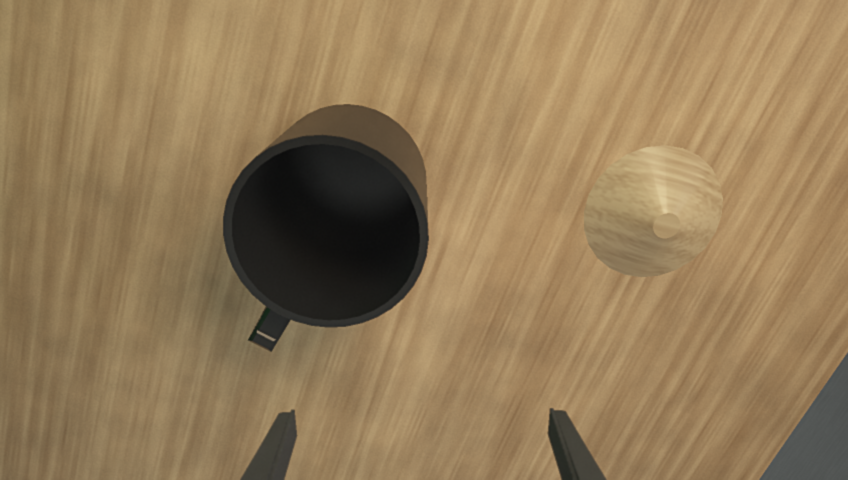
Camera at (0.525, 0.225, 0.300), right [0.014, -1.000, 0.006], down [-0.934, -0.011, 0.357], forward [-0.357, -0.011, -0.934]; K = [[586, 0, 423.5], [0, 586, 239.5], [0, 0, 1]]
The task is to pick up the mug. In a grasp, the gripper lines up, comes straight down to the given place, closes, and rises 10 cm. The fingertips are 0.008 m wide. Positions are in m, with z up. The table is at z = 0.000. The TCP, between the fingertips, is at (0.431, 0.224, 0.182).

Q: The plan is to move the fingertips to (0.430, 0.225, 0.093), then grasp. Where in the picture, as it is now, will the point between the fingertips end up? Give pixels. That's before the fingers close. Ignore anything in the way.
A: (419, 277)

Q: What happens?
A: The fingers miss it, and close on air.

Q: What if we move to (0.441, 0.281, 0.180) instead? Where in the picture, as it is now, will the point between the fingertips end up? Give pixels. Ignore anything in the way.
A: (184, 383)

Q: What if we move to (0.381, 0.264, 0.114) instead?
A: (315, 415)

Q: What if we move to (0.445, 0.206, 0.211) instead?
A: (518, 465)

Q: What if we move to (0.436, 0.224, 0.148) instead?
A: (422, 335)

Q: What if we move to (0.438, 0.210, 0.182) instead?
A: (479, 399)

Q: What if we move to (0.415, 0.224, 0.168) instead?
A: (421, 441)

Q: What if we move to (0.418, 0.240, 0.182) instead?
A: (358, 465)
